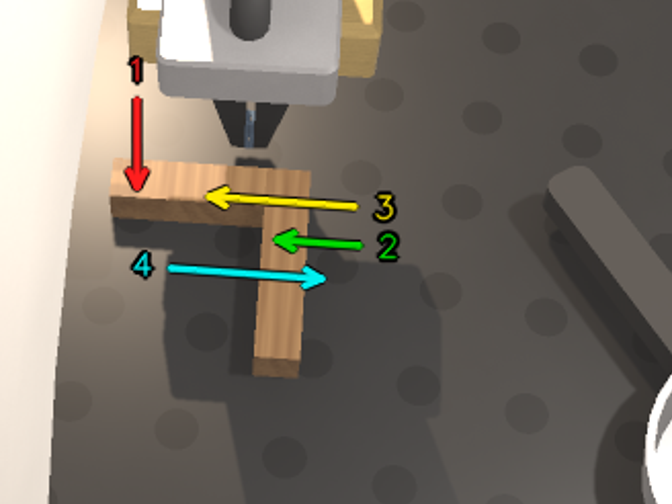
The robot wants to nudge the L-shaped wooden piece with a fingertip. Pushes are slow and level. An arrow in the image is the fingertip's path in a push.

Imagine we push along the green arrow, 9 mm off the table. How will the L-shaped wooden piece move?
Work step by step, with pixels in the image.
The push goes from [359, 245] to [277, 239].
In the image, it goes mostly left.
The center of mass is at [241, 237].
The push's line passes through the center of mass.
Pushing left, through the center of mass, slides it with almost no turn.
Answer: It slides along with almost no turn.
